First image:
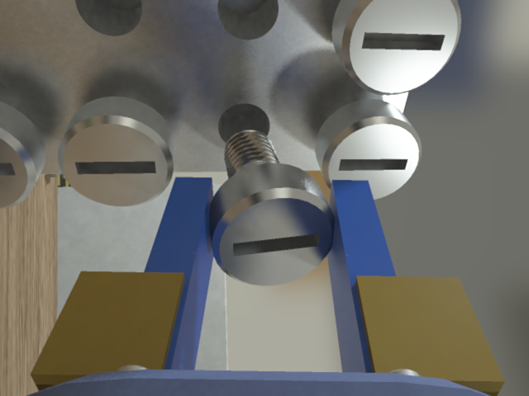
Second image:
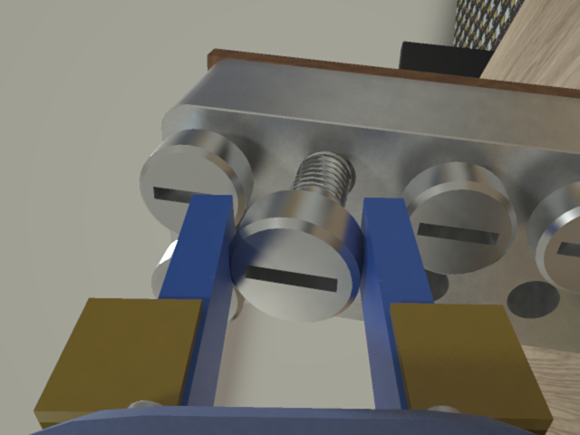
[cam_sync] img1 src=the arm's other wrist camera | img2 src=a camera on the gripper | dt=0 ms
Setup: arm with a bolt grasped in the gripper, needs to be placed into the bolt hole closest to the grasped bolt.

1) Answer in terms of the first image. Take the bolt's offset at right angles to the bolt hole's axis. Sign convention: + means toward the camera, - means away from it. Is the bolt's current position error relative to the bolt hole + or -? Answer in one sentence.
The error is -.
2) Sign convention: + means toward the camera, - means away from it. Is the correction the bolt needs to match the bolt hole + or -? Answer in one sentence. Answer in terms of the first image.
The correction is +.
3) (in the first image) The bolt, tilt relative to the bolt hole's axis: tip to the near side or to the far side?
Far side
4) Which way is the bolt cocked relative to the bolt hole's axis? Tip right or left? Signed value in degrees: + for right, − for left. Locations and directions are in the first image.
-4
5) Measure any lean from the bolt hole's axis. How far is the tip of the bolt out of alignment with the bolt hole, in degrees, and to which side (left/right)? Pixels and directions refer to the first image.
4 degrees, left
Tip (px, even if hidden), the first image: [248, 150]
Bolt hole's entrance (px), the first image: [244, 127]
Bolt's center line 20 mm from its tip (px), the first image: [258, 185]
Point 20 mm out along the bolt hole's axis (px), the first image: [249, 161]
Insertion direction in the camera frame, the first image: [-0.13, -0.61, 0.78]
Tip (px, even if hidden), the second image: [325, 174]
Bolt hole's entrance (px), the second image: [328, 176]
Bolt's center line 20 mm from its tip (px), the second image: [312, 212]
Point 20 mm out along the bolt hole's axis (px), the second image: [322, 210]
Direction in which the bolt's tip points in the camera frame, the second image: [0.21, -0.57, 0.80]
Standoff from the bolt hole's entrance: 7.1 mm
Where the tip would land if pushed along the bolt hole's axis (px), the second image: [327, 163]
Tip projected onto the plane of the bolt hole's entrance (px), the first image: [246, 139]
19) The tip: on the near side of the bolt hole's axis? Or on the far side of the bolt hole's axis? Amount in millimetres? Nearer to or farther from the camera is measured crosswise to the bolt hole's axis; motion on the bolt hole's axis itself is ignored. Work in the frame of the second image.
4.5 mm to the near side
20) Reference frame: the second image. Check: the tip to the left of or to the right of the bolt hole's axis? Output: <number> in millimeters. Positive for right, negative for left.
-1.2
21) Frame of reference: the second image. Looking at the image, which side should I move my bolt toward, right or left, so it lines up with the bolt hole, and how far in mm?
Right, 1.2 mm
